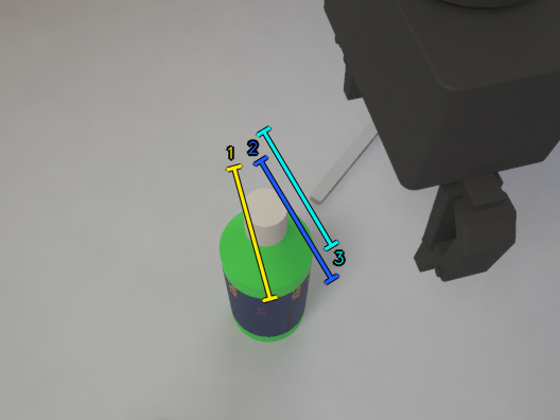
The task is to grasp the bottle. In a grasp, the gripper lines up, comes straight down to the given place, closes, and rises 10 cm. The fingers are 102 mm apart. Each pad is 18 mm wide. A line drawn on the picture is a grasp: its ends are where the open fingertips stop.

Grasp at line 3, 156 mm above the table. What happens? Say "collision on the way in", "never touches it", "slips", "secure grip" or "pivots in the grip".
never touches it
